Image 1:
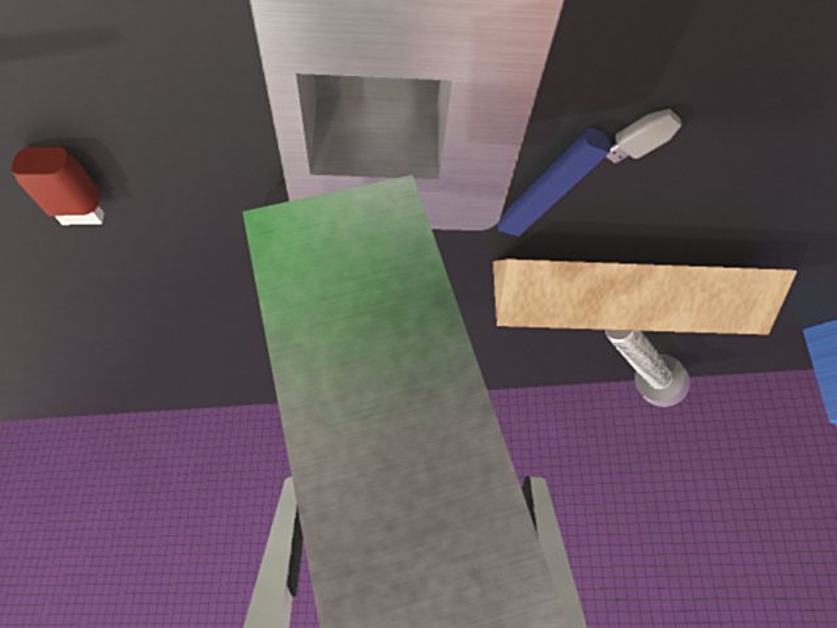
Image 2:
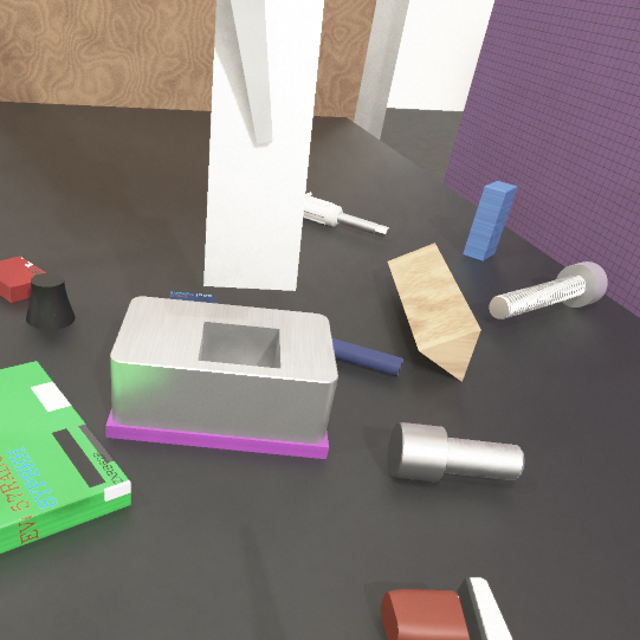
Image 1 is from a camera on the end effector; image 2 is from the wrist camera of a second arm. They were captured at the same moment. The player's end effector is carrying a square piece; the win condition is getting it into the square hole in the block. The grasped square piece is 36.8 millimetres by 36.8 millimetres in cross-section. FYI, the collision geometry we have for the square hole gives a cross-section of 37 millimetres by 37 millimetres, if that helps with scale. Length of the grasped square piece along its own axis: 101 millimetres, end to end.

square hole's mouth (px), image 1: [374, 131]
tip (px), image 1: [338, 242]
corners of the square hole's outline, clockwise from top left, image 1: [295, 73], [452, 80], [438, 179], [310, 174]
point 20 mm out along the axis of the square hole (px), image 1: [372, 193]
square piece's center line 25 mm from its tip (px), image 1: [362, 333]
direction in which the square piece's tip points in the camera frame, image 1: [-0.26, -0.86, 0.44]
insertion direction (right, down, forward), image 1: [0.00, -0.90, 0.44]
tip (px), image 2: [247, 281]
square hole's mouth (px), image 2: [240, 343]
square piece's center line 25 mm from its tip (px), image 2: [251, 219]
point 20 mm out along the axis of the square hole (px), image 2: [245, 304]
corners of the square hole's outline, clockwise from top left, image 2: [204, 321], [279, 328], [280, 368], [197, 360]
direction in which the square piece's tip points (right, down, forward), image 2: [-0.05, 0.93, 0.37]
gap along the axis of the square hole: 34.8 mm
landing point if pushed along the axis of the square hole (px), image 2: [239, 352]
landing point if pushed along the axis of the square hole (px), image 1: [345, 129]

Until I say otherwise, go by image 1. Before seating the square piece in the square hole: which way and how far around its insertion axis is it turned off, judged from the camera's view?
counterclockwise 3°

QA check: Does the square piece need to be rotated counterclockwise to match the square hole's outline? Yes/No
No

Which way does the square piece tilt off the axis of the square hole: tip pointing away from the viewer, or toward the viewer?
away

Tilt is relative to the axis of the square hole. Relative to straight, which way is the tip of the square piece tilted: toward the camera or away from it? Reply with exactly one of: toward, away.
away

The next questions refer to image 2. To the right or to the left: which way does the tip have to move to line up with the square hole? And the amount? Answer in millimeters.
0.2 mm right

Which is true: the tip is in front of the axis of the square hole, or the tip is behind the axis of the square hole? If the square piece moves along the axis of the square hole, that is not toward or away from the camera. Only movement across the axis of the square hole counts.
in front

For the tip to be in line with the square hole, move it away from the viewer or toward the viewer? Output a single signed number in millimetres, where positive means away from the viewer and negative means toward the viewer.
7.6
